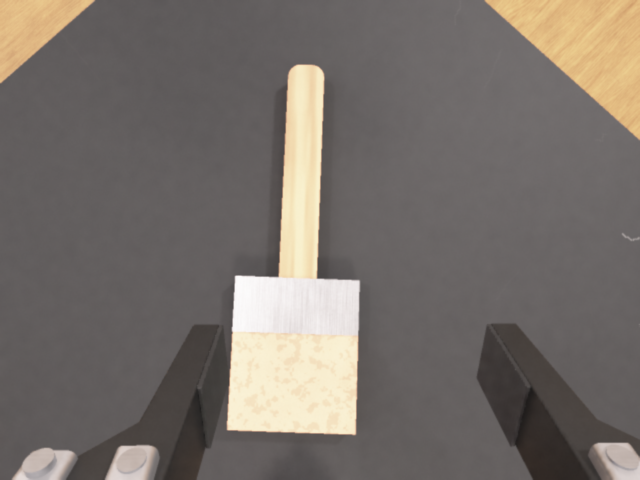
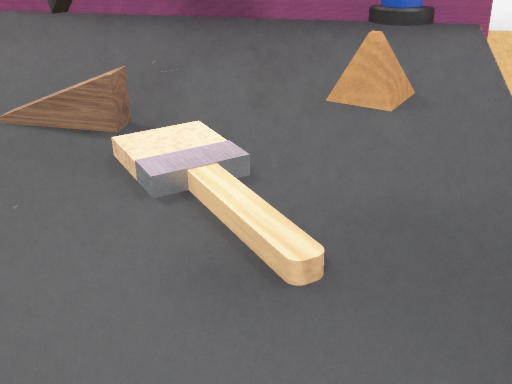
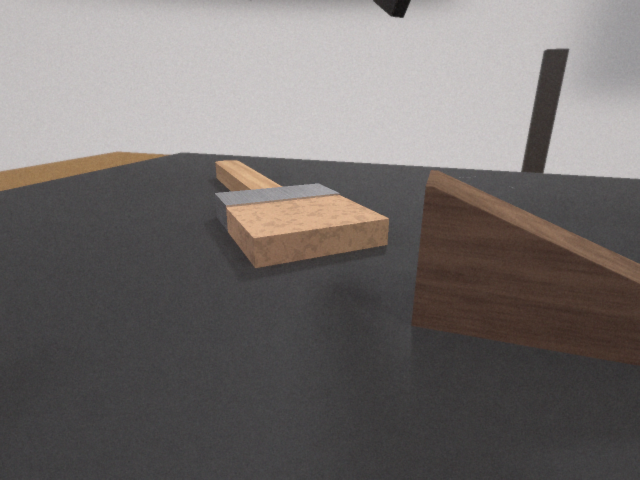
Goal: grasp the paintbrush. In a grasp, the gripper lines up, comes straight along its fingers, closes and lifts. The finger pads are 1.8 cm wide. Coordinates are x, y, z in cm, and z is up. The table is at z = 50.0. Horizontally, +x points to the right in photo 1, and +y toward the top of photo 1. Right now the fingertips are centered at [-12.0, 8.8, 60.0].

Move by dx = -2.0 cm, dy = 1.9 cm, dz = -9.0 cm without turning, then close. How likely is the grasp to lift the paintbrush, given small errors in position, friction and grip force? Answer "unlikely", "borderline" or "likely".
likely

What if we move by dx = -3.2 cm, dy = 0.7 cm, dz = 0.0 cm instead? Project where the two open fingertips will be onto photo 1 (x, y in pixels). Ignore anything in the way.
[107, 326] and [361, 325]

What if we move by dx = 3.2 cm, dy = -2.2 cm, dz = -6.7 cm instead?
[334, 380] and [496, 379]

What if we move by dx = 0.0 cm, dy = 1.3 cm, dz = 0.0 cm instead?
[227, 304] and [479, 303]

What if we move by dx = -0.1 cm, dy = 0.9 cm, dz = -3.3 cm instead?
[244, 312] and [440, 311]

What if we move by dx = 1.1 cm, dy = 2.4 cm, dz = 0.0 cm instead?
[270, 263] and [519, 263]

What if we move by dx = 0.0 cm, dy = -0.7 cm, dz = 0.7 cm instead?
[219, 388] and [493, 386]

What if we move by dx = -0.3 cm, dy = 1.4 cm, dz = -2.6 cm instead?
[236, 296] and [440, 295]

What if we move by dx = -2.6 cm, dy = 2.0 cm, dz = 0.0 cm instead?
[130, 275] and [381, 274]
